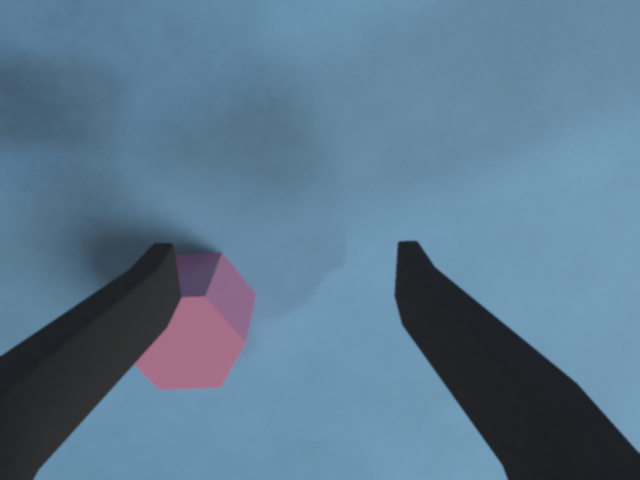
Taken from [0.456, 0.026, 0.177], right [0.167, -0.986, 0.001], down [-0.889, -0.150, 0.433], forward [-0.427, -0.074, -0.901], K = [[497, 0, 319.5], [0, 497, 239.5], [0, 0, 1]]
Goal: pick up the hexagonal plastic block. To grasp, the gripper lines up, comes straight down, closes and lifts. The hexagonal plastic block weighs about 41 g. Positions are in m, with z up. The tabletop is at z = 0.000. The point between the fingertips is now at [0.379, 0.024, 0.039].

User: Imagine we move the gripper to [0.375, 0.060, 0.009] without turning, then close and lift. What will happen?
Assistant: The fingers miss it, and close on air.

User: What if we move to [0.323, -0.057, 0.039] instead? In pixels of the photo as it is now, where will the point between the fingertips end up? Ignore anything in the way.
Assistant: [477, 430]
